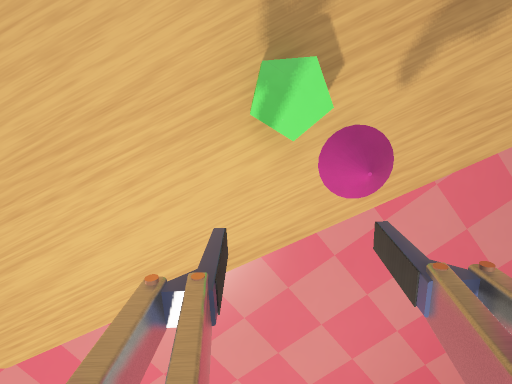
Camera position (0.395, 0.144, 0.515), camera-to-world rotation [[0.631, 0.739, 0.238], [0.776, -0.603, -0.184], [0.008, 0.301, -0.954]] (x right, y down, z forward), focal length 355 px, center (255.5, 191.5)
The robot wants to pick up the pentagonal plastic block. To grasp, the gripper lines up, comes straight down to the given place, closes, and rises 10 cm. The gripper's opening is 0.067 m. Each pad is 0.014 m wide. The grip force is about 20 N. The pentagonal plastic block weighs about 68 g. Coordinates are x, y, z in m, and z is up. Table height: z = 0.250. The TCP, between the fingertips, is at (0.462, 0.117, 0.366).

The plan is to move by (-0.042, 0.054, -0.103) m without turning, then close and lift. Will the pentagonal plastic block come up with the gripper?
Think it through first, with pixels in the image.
Open fingertips: (258, 85) and (356, 81)
Their height above the table: 0.013 m
Way in: a finger hits the pentagonal plastic block at (258, 78).
Answer: No.
